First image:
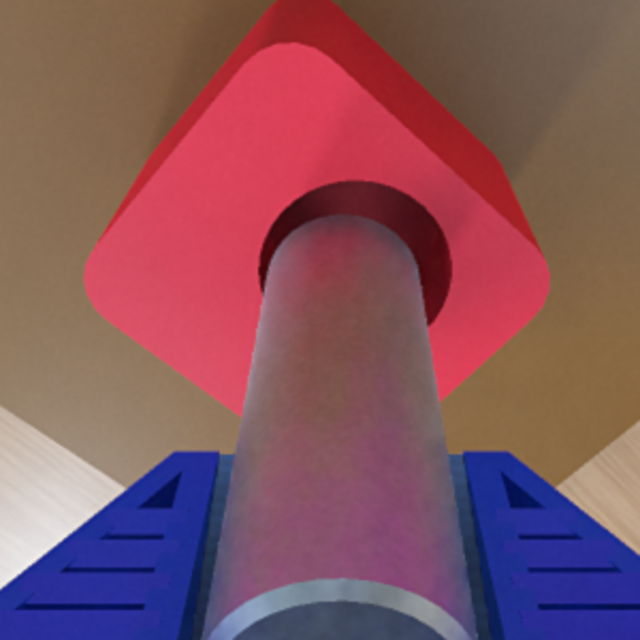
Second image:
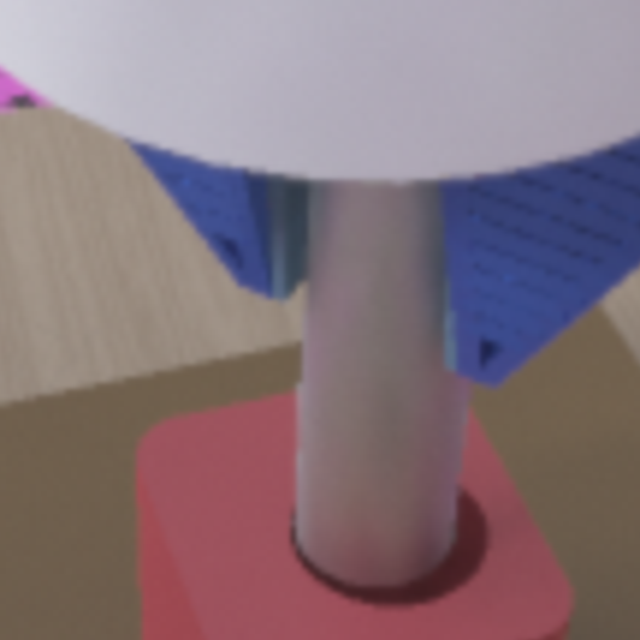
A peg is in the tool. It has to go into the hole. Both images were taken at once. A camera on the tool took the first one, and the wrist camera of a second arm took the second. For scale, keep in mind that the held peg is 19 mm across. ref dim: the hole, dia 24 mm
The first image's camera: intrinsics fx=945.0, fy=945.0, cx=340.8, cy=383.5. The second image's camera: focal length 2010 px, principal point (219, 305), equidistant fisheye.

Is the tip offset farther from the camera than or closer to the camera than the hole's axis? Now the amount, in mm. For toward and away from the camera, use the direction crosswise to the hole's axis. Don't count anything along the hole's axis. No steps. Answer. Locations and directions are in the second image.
1 mm closer

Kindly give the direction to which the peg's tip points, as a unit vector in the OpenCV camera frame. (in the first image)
[0.01, -0.51, 0.86]

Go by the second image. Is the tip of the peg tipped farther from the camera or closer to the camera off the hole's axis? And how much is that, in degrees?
0 degrees

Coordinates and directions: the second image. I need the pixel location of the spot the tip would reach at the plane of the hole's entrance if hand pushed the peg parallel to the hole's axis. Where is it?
(373, 532)

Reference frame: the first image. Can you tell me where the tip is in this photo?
(343, 284)

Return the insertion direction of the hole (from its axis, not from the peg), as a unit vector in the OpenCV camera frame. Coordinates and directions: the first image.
[0.01, -0.51, 0.86]

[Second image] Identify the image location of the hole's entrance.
(389, 530)

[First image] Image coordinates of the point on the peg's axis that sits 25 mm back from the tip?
(342, 386)

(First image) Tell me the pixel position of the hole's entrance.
(355, 274)

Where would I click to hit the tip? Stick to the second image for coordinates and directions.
(373, 531)

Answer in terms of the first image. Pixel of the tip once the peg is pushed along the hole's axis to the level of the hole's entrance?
(343, 283)

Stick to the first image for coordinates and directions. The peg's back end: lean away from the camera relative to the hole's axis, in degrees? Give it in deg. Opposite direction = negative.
0
